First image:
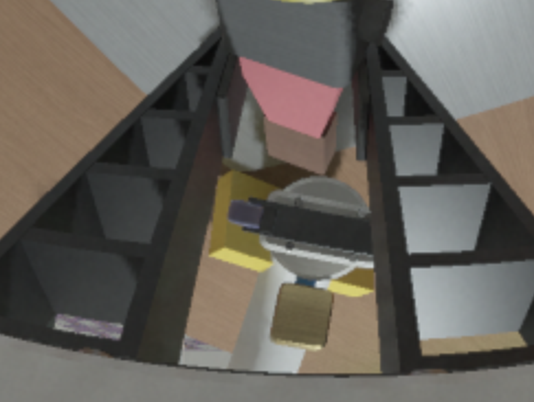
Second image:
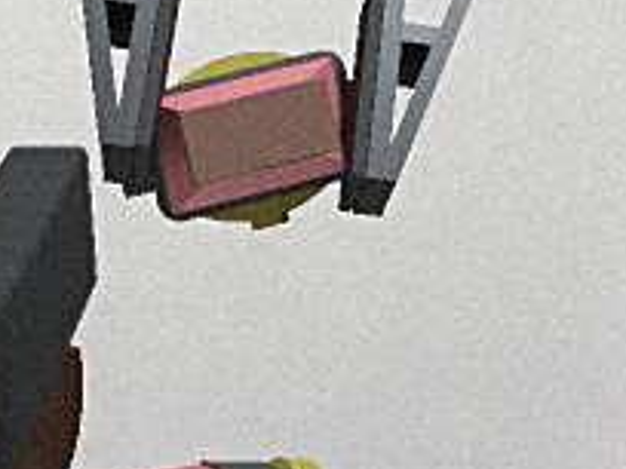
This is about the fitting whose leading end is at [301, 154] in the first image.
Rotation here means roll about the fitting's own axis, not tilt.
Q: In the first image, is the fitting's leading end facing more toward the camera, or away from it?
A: Away

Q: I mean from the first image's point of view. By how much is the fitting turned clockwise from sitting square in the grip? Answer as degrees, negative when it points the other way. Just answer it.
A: 21.7

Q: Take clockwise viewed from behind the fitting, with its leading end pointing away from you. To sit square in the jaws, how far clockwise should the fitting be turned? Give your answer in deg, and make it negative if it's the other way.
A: -21.7

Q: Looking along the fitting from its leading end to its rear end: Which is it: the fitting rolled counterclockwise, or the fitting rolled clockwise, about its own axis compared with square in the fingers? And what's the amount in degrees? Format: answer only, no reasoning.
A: Counterclockwise, 21.7°

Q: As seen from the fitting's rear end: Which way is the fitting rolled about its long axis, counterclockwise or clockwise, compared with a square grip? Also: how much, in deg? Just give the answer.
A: Clockwise, 21.7°
